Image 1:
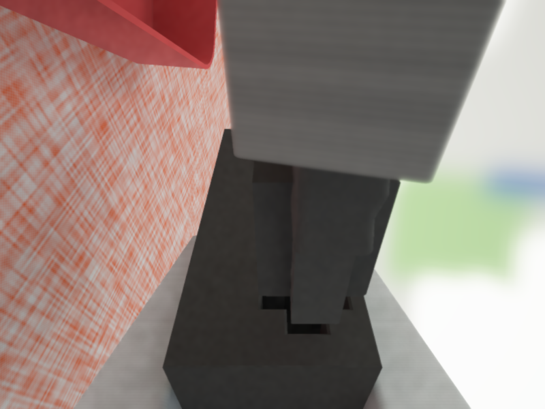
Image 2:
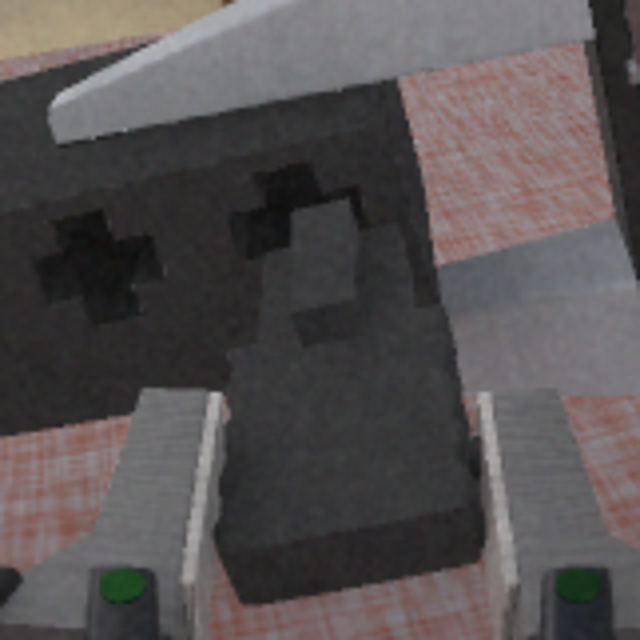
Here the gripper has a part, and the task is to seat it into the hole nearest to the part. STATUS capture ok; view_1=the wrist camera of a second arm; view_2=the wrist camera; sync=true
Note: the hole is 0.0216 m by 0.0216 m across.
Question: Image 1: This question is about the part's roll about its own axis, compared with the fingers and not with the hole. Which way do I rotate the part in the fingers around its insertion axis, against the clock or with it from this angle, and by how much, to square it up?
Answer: With the clock, 13.9°
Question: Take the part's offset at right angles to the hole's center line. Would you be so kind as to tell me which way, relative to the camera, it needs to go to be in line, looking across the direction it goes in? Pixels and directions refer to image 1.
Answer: Away from the camera
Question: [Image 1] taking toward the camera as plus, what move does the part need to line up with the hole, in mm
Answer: -6.3 mm
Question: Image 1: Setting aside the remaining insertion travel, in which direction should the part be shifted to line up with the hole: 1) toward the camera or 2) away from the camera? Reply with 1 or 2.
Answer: 2
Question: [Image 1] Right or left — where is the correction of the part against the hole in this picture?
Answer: Left
